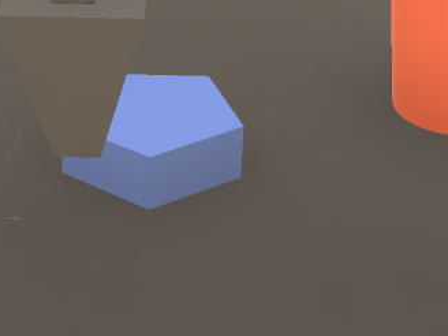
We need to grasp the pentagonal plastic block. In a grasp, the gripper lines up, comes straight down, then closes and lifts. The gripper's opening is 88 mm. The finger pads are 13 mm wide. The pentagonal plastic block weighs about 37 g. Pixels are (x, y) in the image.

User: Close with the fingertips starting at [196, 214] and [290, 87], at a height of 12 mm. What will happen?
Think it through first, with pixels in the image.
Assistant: Way in: clear.
The fingers overlap it by 7 mm from their tips.
They meet a corner or a slope.
That's too steep for friction to hold.
Answer: It slips out as the fingers close.
